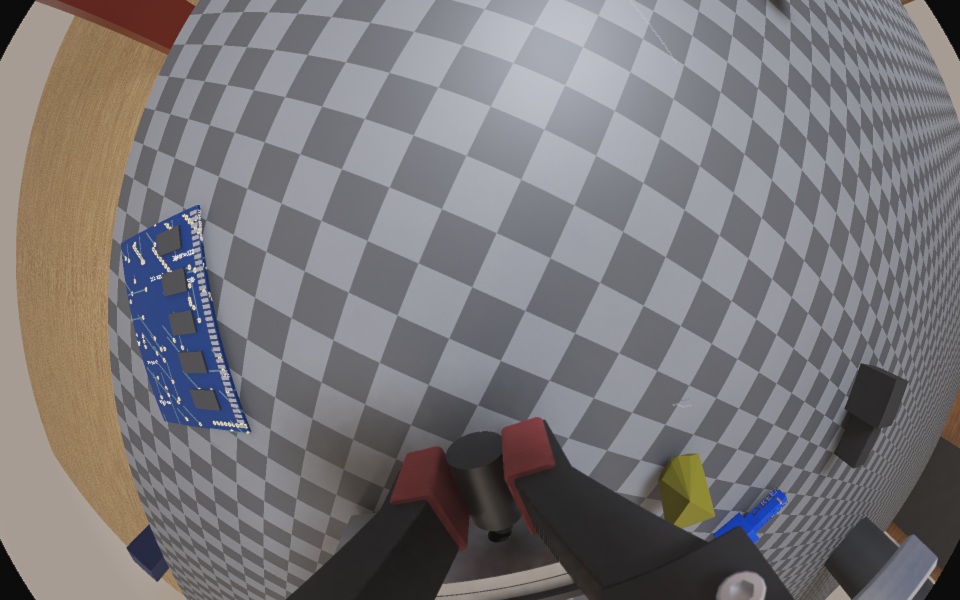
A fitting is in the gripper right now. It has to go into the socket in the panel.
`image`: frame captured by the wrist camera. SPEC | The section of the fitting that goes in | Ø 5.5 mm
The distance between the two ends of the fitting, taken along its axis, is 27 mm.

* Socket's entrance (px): (499, 533)
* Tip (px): (503, 526)
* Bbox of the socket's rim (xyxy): [488, 524, 510, 541]
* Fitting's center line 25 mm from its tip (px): (478, 457)
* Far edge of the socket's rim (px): (495, 526)
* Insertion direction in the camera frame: [0.35, 0.92, 0.17]
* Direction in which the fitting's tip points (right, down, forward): [0.25, 0.95, 0.20]
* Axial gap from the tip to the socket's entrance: 2.6 mm
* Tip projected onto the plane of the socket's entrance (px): (506, 532)

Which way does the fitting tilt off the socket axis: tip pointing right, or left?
Left

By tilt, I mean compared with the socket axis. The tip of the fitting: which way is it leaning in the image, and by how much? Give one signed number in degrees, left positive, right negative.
5°

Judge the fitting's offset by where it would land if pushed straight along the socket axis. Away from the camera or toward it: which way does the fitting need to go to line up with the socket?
away

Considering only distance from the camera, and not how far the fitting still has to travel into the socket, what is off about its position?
It is too close to the camera

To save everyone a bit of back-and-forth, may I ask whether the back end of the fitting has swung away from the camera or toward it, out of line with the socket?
Toward

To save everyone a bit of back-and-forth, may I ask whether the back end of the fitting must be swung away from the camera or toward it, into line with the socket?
Away
